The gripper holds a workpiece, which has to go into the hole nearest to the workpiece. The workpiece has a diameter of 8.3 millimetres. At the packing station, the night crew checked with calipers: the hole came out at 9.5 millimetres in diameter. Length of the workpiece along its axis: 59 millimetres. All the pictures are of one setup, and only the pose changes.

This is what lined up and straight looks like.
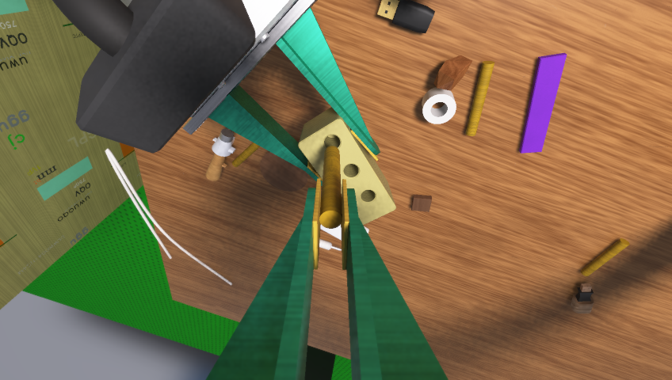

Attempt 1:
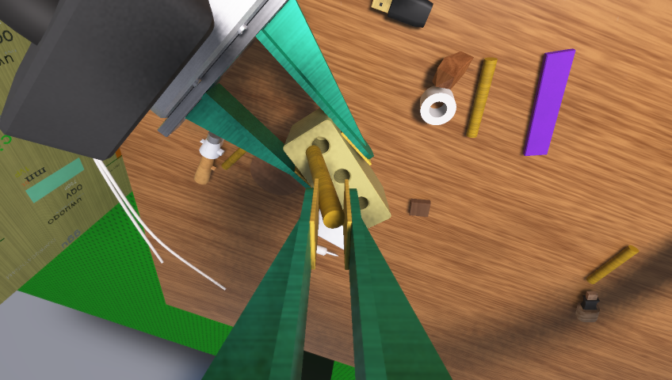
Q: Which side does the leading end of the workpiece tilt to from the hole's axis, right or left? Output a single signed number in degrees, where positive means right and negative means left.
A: -11

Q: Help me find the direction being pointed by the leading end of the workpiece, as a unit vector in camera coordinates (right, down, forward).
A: [-0.20, -0.52, 0.83]

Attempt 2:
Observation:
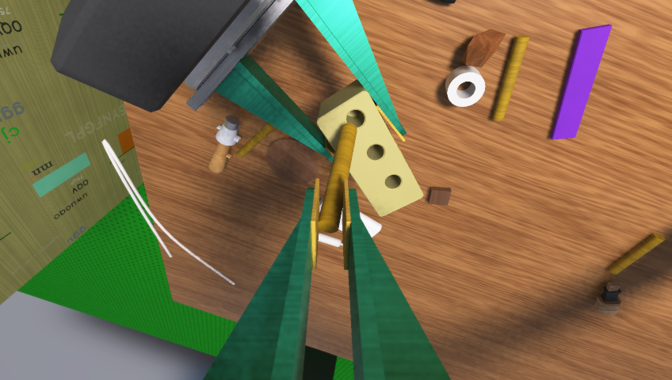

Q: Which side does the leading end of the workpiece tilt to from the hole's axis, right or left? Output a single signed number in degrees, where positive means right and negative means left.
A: 13

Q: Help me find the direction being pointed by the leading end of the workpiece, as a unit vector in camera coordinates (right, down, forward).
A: [0.16, -0.75, 0.64]
